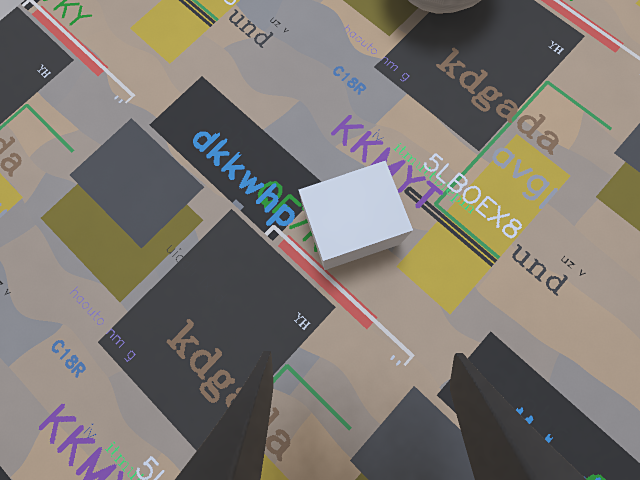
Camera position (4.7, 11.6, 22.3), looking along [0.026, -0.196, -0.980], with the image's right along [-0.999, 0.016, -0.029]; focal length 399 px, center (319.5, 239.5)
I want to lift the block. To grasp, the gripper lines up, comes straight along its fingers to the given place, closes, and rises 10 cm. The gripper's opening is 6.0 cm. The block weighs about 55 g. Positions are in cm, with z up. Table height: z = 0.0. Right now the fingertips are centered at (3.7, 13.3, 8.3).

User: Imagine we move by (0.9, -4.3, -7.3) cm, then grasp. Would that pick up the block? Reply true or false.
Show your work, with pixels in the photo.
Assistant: Open fingertips: (276, 268) and (388, 268)
Their height above the table: 1.0 cm
Way in: clear.
The fingers overlap it by 0.9 cm from their tips.
They meet a corner or a slope.
That's too steep for friction to hold.
Answer: false

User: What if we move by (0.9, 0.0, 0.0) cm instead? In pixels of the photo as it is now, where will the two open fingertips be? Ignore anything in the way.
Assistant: (244, 368) and (423, 370)

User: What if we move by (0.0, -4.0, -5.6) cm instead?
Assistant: (289, 269) and (411, 270)
